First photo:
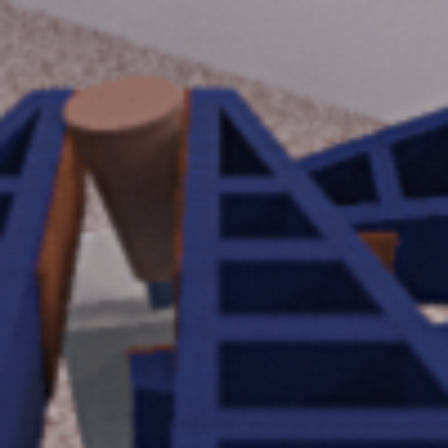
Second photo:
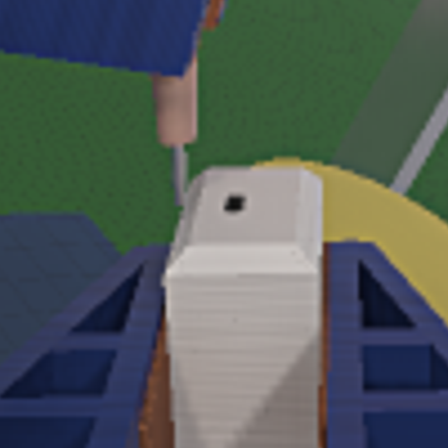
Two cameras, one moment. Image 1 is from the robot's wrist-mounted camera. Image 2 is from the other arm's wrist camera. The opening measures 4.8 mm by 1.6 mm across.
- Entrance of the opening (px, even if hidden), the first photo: (166, 268)
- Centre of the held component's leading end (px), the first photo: (167, 304)
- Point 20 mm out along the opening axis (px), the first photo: (153, 153)
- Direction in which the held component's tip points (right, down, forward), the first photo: [0.13, 0.74, 0.66]
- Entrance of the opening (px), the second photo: (234, 203)
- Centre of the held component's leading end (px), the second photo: (181, 201)
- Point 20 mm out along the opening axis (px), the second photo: (225, 10)
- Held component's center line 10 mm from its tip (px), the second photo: (175, 105)
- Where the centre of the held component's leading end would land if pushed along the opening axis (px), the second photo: (181, 203)
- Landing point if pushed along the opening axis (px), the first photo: (167, 306)

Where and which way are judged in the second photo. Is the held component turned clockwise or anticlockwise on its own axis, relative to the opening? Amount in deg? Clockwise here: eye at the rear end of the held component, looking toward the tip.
Unclear from this view: somewhere between 23 degrees clockwise and 7 degrees anticlockwise. I'd look again from closer, or from another side.

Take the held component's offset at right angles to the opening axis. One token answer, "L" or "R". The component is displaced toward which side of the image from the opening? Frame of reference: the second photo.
L

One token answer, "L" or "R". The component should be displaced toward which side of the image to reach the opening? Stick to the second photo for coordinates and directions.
R

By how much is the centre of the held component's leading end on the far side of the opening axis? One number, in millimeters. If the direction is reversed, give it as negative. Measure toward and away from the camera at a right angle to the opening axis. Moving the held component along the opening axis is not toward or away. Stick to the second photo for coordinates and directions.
0.8

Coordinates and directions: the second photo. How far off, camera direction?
0.8 mm too far from the camera.

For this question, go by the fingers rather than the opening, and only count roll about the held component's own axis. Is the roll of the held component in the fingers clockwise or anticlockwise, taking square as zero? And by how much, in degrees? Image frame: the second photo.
Can't tell exactly from this view: somewhere between 7 degrees clockwise and 23 degrees anticlockwise. I'd look again from closer, or from another side.

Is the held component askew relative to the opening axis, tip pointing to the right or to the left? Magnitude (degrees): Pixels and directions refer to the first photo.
Right, 3 degrees
